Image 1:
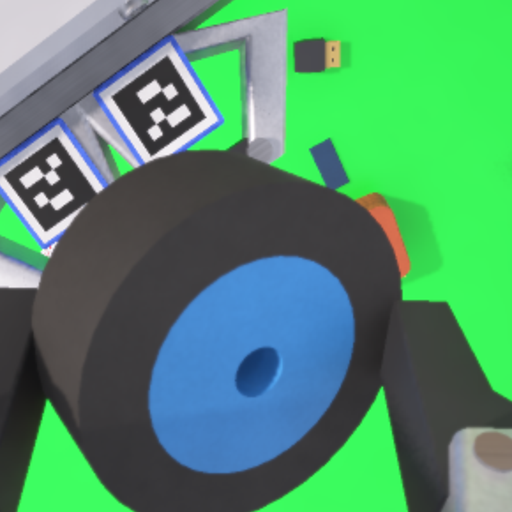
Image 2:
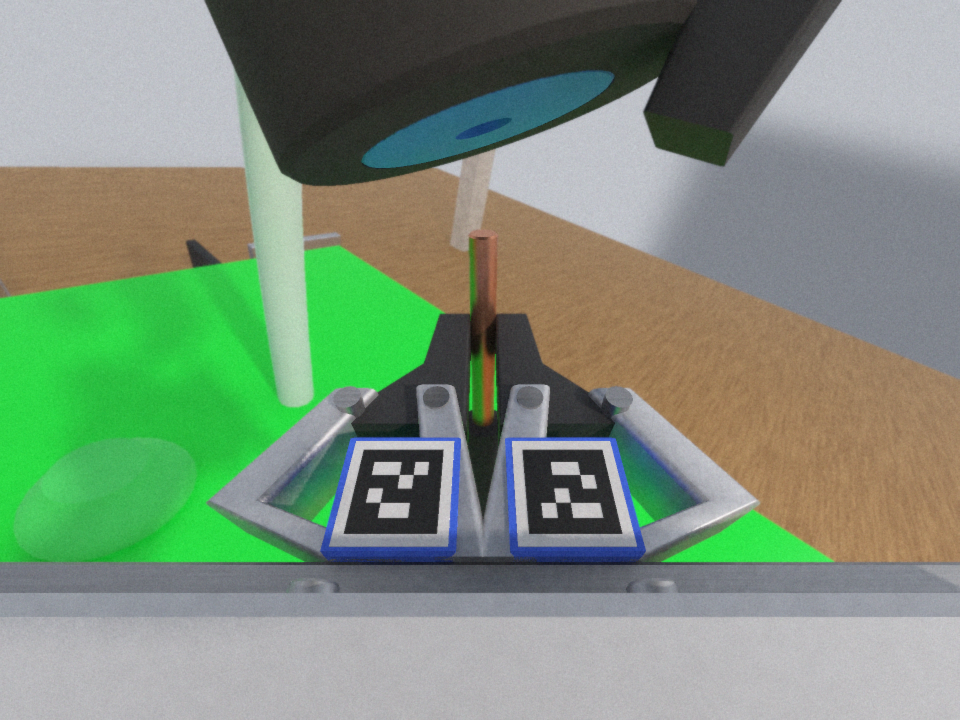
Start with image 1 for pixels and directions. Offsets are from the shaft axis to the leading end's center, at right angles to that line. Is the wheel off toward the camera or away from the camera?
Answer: toward the camera
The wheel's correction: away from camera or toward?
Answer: Away from the camera.
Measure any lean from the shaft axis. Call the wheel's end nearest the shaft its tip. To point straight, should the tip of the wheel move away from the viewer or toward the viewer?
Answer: away
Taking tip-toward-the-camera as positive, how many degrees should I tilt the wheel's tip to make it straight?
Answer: -9 degrees
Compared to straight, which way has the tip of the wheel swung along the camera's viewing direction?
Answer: Toward the camera
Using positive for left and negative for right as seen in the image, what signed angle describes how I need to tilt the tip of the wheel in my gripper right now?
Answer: -18°
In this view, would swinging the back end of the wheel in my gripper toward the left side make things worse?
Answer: No
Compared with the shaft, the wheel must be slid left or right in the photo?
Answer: Right
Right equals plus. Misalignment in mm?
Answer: -5 mm
